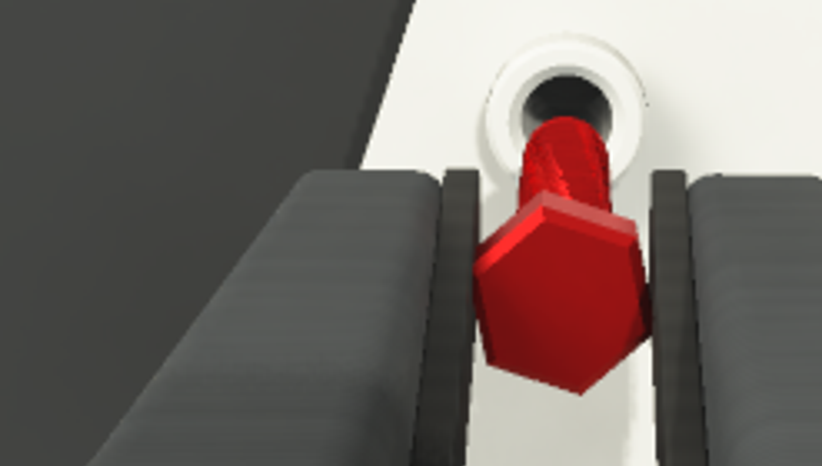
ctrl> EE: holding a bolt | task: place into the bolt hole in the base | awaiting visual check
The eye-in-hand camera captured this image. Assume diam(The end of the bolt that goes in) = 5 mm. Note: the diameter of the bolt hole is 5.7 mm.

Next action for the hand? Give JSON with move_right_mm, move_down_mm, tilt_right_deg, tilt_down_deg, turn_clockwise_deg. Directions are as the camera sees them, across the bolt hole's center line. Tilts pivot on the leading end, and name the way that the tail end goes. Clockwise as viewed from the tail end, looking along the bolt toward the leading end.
{"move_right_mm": 0.0, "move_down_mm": 0.0, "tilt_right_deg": 0, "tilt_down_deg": 0, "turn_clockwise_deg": 0}
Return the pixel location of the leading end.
(565,158)
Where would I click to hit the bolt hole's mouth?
(566,122)
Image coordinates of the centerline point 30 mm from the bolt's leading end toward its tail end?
(561,292)
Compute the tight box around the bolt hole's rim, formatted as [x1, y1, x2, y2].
[520, 77, 613, 167]
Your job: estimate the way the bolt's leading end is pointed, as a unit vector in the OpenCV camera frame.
[-0.02, -0.22, 0.98]
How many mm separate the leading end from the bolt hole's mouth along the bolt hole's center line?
Unclear from nearly end-on: about 0 to 15 mm. A side view would settle it.
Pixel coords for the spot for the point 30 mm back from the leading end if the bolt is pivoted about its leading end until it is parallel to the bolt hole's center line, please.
(561,291)
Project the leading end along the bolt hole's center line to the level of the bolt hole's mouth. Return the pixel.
(566,122)
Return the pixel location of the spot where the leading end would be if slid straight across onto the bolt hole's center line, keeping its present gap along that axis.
(565,158)
